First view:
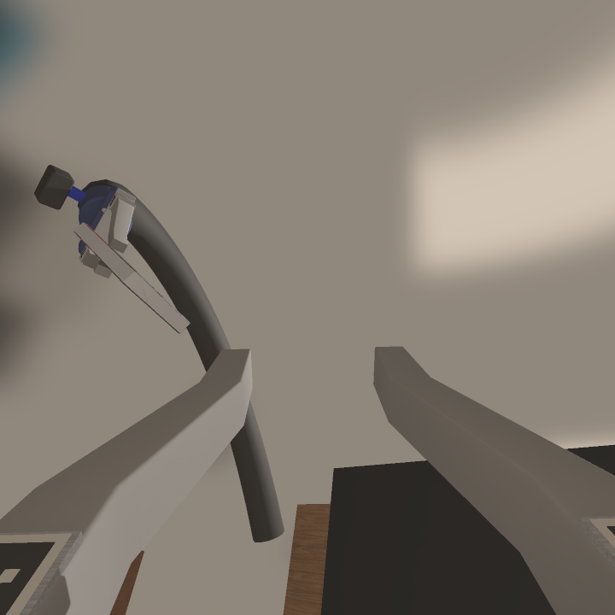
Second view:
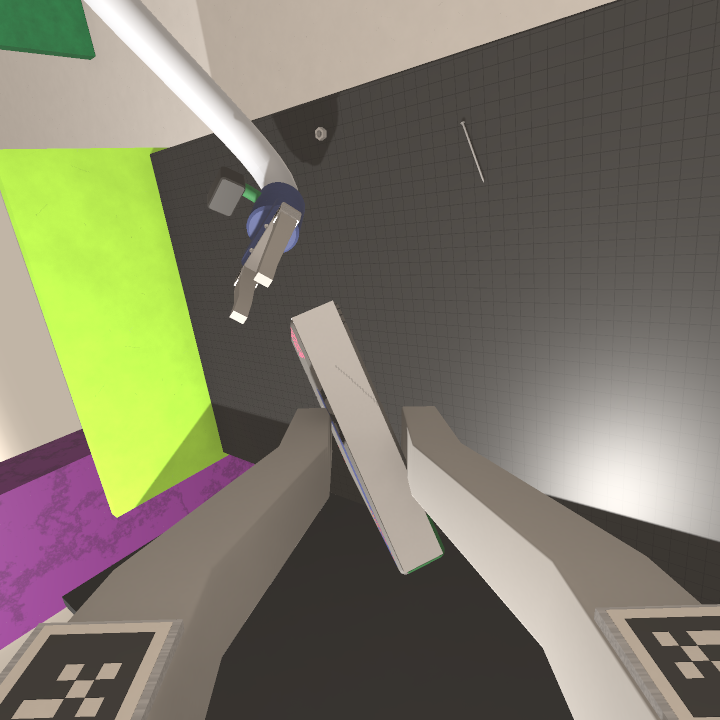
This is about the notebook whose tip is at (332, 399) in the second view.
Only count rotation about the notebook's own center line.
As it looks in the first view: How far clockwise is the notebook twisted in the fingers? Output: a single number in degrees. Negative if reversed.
+23
